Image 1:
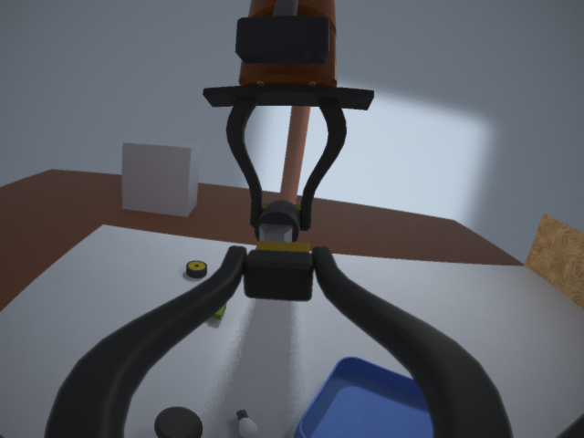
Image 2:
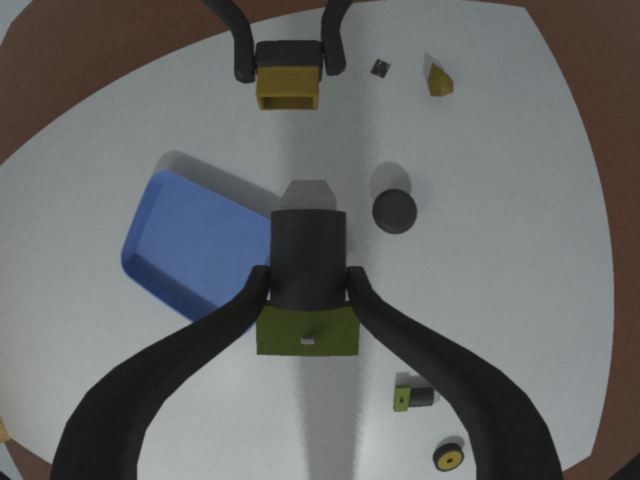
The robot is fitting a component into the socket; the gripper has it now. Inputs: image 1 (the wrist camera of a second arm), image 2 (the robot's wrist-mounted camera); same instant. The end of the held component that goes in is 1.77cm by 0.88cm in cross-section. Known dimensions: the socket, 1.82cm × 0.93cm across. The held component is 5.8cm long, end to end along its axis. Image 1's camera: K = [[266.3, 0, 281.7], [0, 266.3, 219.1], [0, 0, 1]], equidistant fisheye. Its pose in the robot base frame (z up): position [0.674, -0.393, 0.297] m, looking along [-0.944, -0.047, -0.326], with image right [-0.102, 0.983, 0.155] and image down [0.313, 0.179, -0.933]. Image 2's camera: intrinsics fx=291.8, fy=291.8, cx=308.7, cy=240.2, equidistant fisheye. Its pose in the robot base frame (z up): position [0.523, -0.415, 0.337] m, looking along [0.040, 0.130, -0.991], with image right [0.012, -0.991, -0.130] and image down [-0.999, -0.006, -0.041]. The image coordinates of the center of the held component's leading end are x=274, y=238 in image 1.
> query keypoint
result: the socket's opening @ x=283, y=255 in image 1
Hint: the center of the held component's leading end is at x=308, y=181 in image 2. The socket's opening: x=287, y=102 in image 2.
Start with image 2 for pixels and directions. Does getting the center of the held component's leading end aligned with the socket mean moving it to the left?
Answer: yes

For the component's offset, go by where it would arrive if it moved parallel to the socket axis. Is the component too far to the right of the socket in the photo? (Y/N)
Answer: Y

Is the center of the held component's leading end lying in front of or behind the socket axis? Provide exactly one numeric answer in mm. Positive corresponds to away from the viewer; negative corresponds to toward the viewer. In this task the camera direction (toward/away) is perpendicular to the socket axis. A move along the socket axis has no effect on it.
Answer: 3.3

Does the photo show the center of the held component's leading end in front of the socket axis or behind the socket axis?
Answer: behind

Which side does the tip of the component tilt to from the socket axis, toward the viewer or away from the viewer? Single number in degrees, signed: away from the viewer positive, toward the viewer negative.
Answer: 0

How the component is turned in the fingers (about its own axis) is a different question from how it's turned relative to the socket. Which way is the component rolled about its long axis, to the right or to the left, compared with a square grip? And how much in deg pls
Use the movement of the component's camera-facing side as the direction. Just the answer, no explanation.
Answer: 0°

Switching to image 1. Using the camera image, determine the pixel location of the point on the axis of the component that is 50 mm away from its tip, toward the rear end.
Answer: x=283, y=213

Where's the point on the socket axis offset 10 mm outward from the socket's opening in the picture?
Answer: x=285, y=246

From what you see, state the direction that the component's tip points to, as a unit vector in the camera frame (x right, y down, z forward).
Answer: [-0.10, 0.29, -0.95]

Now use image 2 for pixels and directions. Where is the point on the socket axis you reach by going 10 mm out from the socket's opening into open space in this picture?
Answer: x=286, y=128

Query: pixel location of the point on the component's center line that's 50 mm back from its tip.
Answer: x=307, y=330

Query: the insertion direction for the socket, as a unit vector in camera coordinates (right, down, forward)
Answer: [0.01, -1.00, 0.01]

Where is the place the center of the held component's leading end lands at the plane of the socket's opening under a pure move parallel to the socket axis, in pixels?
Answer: x=309, y=107

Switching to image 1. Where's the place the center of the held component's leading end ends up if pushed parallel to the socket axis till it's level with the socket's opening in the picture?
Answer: x=265, y=261
